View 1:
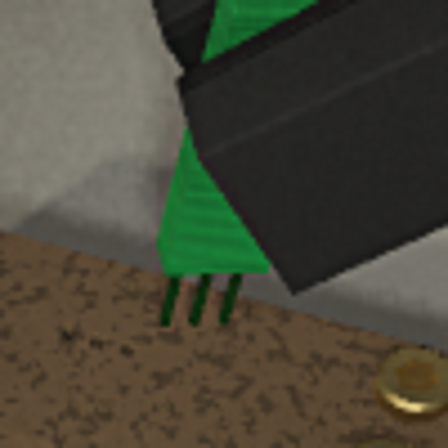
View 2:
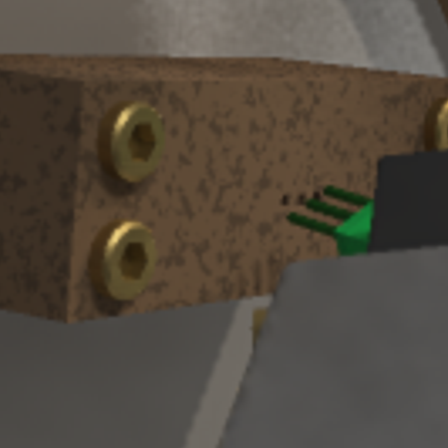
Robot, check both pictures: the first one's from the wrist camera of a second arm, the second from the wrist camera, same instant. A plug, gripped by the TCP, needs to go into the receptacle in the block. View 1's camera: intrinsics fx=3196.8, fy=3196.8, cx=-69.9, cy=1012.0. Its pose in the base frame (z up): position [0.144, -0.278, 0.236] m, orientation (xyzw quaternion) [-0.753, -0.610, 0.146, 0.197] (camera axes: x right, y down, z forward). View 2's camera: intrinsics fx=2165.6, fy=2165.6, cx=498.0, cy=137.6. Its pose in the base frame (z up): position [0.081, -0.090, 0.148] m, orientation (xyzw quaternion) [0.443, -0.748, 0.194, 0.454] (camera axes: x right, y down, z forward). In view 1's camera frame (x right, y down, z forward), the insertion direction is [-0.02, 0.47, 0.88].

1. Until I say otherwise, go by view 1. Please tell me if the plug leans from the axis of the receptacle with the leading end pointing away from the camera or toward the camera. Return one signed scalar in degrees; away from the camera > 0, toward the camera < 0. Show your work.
If it were straight, the plug would be seen about 41° from end-on
It's seen about 47° from end-on
Its back end leans 47 - 41 = 6° away from the camera, so its leading end points toward the camera
Answer: -6
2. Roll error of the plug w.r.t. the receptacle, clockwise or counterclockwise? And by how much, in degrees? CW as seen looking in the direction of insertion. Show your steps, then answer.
Across its leading end, its midline runs from [159, 324] to [227, 322]
Matched to the receptacle, that would run from [160, 311] to [227, 334]
So it's rolled about 28° counterclockwise
Answer: 28° counterclockwise
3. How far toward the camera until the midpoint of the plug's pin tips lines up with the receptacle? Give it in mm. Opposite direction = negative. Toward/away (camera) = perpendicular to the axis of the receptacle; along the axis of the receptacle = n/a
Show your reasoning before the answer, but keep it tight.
View 1: leading end at [193, 323], receptacle at [99, 341]
View 2: leading end at [308, 203], receptacle at [301, 200]
Let g be the gap along the axis, d the offset away from view 1's camera, and s the offset to the right in view 1
s ≈ 7.6 mm
In view 1 it looks 2.2 mm out along the axis: 0.65 g + 0.76 d - 0.02 s = 2.2
In view 2 it looks 0.2 mm across the axis (down is positive): 0.94 d + 0.33 s = 0.2
Solving: g = 6.5 mm, d = -2.5 mm
Answer: -2.5
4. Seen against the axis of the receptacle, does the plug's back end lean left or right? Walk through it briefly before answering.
Leading end at [193, 323]
30 mm back along its center line: [274, 32]
If it were straight, that would be at [231, 53]
The difference has a component of 40.7 px right
At about 13.49 px/mm, that's 40.7 / 13.49 = 3.0 mm
Its back end leans asin(3.0 / 30) = 6° that way, so its leading end points left
Answer: right
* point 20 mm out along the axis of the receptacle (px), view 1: [116, 174]
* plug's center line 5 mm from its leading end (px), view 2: [349, 216]
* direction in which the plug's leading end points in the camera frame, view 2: [-0.79, -0.23, 0.57]
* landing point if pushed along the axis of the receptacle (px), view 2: [251, 194]
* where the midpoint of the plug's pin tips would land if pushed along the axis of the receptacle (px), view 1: [186, 374]
